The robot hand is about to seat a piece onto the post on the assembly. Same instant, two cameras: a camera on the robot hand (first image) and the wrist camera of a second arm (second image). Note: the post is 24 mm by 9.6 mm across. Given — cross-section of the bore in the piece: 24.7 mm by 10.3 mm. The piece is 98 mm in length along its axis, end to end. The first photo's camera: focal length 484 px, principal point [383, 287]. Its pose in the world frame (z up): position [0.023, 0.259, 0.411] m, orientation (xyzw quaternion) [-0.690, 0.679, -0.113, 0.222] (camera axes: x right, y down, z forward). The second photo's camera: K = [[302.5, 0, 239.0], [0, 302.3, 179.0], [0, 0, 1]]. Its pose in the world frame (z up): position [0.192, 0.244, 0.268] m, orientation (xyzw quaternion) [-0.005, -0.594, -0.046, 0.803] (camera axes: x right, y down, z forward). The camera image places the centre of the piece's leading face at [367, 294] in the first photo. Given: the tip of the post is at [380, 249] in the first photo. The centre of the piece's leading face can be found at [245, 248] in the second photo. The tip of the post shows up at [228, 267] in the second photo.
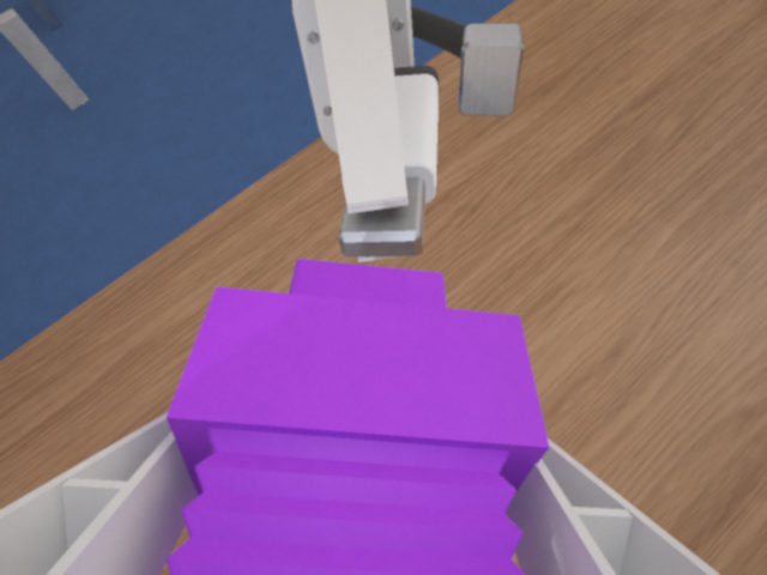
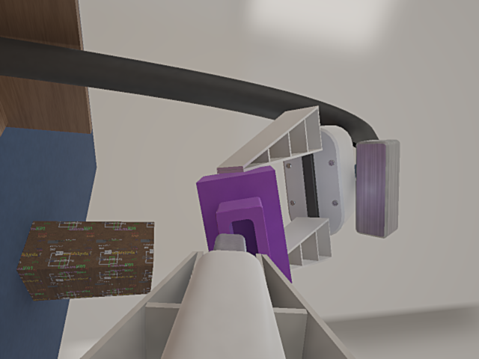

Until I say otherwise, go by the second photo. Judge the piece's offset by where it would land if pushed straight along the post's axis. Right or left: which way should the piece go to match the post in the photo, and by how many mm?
Left, 6.3 mm
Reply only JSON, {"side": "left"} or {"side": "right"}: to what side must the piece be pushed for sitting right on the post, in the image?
{"side": "left"}
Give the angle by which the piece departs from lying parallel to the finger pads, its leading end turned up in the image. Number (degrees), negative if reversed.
0
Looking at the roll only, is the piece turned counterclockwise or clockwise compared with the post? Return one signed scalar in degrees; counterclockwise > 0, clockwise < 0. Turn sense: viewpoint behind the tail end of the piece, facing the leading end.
-12
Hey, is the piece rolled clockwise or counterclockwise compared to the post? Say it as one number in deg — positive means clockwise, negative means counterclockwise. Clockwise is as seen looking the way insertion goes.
12
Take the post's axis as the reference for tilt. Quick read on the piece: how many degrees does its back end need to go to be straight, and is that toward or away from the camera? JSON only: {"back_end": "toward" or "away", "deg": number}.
{"back_end": "away", "deg": 4}
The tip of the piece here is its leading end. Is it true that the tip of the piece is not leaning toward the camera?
Yes
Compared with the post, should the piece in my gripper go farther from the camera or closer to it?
It should go closer to the camera.
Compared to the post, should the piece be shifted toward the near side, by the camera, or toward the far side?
Toward the near side, 0.7 mm.
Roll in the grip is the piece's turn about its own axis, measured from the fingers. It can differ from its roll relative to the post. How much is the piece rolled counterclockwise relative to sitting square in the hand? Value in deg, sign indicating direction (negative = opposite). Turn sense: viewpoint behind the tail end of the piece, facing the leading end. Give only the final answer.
-2
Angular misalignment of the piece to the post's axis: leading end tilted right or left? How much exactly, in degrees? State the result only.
Left, 2 degrees
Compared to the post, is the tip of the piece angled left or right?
Left.
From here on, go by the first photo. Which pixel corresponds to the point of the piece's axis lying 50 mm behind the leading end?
[352, 506]
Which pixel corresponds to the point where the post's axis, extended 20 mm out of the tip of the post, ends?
[372, 301]
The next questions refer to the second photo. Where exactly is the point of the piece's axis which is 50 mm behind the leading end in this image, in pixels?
[244, 218]
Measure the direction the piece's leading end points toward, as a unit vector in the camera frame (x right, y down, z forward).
[-0.01, 0.13, -0.99]
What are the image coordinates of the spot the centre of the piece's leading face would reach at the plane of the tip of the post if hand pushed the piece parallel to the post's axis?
[247, 269]
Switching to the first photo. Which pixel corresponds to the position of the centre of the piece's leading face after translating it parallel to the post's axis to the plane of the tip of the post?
[376, 232]
